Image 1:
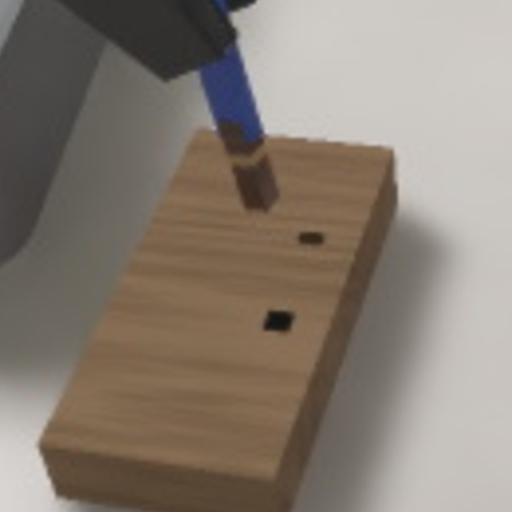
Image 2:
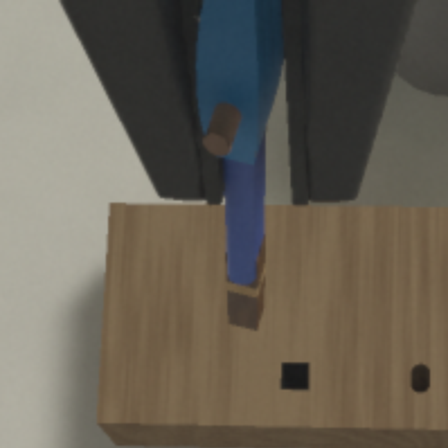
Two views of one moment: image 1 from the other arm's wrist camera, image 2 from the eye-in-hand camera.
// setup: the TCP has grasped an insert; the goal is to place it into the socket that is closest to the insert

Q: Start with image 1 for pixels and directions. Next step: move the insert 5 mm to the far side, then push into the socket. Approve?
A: Not yet. Tilt the insert's back end 7 degrees right and 9 degrees to the near side, pivoting on its leading end. Twist it 12 degrees counterclockwise, as seen from its back end. Then make that move, and push it straight in.

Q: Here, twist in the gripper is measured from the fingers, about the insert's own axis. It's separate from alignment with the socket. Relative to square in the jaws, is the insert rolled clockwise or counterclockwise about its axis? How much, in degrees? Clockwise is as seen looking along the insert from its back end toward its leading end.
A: Clockwise, 12 degrees

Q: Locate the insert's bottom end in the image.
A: (262, 203)

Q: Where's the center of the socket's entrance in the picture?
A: (278, 321)

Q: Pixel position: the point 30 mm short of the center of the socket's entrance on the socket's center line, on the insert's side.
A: (253, 169)

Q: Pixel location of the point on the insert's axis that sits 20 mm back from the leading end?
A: (223, 75)

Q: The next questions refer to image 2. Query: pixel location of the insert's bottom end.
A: (246, 315)

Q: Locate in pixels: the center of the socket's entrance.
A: (295, 376)

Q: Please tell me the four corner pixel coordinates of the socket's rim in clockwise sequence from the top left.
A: (281, 362), (309, 363), (308, 389), (280, 389)

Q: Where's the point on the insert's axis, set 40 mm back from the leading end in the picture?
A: (243, 56)

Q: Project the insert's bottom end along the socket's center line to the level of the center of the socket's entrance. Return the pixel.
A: (267, 389)

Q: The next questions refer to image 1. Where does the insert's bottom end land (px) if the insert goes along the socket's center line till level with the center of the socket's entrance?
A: (285, 342)

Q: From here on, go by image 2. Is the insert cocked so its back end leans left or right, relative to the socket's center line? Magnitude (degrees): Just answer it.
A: Right, 8 degrees

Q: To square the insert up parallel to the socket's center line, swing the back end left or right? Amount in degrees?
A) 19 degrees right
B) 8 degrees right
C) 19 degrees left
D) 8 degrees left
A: D
